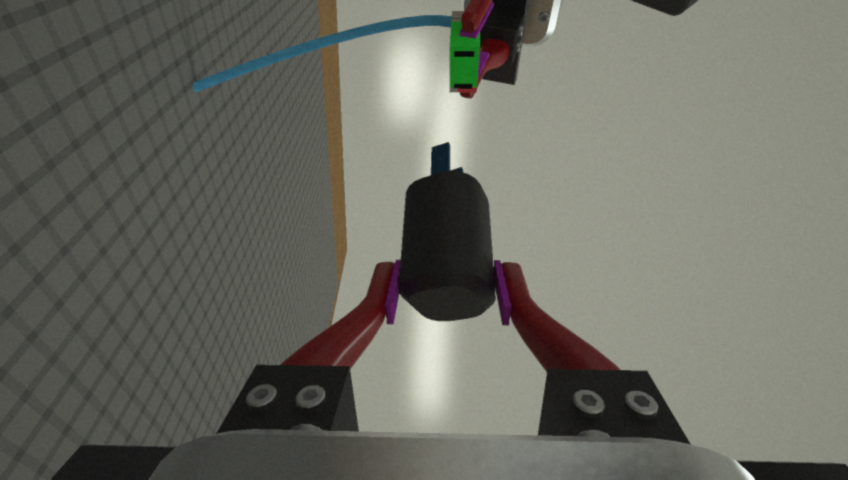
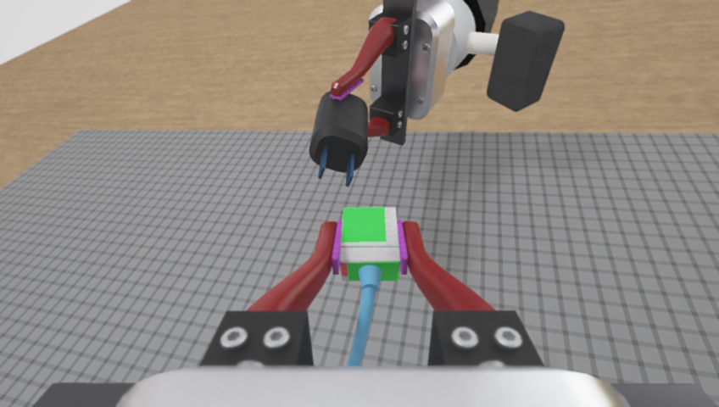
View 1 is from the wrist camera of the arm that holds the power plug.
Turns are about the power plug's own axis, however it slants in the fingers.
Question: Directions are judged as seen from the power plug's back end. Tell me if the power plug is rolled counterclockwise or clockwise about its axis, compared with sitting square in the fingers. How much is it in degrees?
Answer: Counterclockwise, 22°

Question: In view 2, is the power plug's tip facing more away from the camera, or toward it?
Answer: Toward

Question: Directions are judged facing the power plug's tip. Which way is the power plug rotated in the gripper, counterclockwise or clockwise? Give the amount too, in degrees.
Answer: Clockwise, 22°

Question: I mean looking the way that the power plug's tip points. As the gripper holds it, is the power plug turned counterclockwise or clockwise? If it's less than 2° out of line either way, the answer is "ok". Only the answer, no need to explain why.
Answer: Counterclockwise
